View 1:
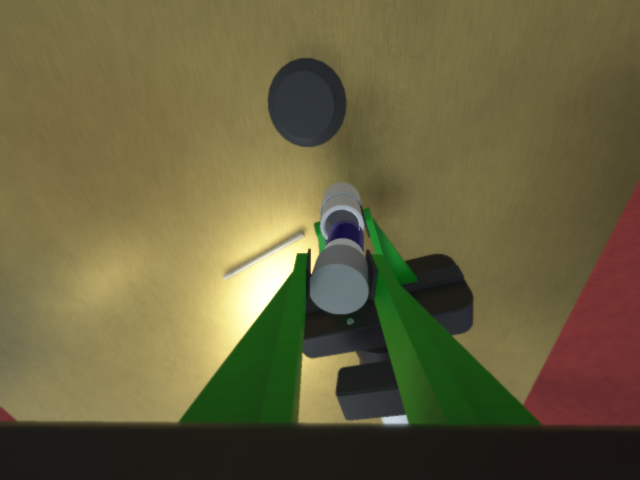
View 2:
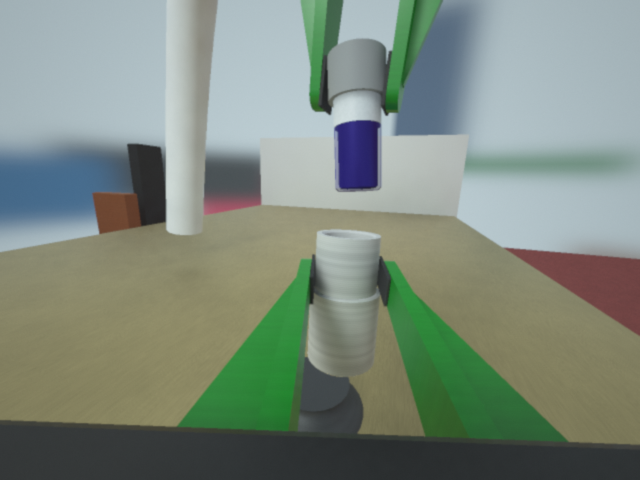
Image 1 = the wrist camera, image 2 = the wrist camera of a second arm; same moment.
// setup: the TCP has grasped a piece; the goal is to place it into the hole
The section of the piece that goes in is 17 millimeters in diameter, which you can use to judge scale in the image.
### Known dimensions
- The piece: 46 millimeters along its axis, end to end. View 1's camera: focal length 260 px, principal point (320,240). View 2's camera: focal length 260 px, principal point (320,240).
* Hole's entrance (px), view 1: (341,226)
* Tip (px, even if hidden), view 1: (346,235)
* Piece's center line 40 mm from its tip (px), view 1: (339,279)
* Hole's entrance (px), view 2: (348,234)
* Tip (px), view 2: (358,190)
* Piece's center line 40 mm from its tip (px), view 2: (356,75)
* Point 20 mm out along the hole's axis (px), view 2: (352,180)
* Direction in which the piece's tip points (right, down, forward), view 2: [0.03, 0.99, 0.14]
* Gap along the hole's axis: 16.4 mm
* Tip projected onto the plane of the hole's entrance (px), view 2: (355,233)
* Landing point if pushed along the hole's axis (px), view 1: (345,223)
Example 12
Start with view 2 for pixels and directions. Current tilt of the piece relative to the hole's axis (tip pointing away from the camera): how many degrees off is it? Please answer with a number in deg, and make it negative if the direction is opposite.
-1
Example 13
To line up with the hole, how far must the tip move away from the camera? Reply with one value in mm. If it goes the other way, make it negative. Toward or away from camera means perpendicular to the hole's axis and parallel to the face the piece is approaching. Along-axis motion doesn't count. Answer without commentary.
-1.2
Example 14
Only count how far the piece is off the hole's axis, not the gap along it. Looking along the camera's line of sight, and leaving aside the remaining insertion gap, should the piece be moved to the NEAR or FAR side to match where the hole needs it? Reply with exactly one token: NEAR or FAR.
NEAR
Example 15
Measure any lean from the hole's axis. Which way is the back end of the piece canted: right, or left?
It's canted left.
